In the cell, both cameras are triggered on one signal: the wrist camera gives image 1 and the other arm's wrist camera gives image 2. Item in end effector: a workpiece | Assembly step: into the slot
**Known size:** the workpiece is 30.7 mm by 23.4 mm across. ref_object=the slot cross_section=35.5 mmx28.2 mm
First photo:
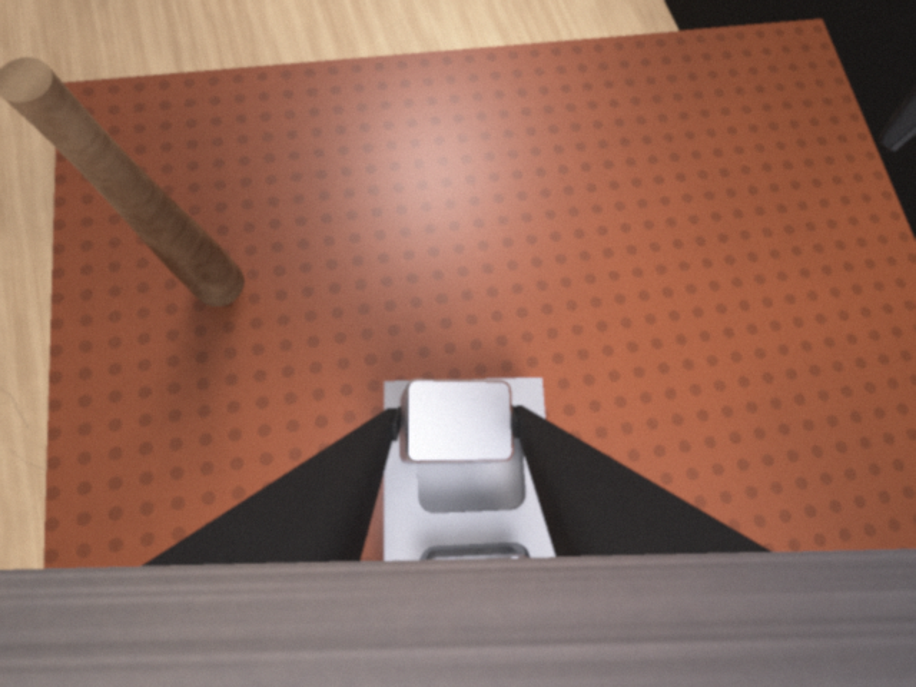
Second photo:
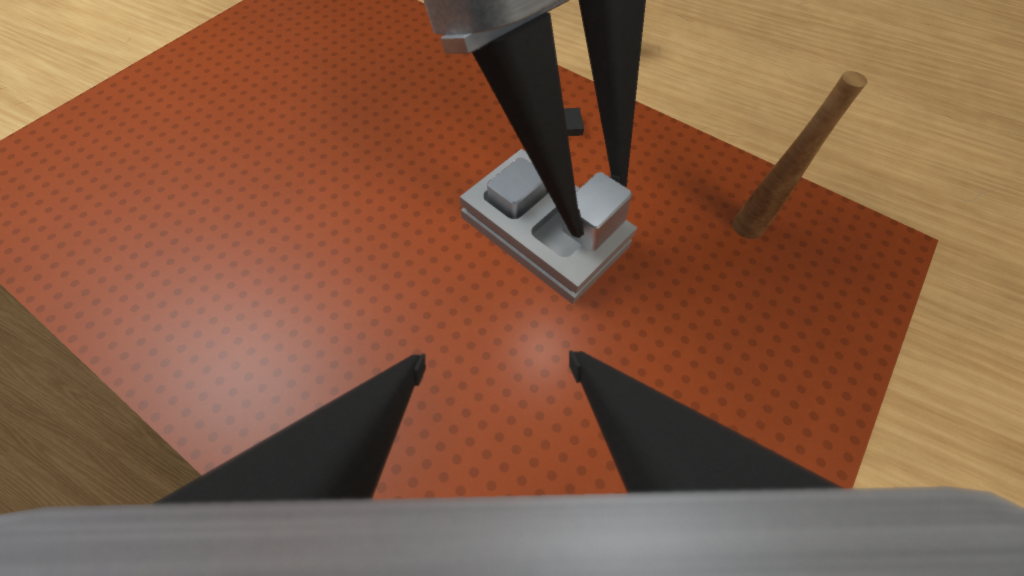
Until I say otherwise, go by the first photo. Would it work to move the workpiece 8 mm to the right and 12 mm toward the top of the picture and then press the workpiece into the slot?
Not yet. That move goes the wrong way. Swing the workpiece's tail end 6 degrees to the left, pivoting on its leading end. Shift the workpiece 8 mm to the right and 12 mm toward the bottom of the picture. Then slide it straight in.
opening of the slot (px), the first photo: (471, 467)
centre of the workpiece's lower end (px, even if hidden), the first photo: (447, 427)
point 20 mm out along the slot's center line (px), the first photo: (477, 463)
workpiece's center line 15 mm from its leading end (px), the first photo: (455, 422)
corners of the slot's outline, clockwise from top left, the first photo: (416, 425), (521, 422), (527, 509), (418, 514)
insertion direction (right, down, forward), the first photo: [-0.07, 0.27, 0.96]
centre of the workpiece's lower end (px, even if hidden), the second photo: (594, 224)
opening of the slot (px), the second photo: (566, 227)
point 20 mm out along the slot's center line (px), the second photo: (571, 205)
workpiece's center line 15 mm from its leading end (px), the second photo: (596, 208)
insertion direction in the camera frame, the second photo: [-0.02, 0.50, 0.87]
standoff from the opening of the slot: 7 mm
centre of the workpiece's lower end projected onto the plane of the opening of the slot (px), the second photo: (591, 231)
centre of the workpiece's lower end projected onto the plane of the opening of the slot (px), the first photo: (446, 429)
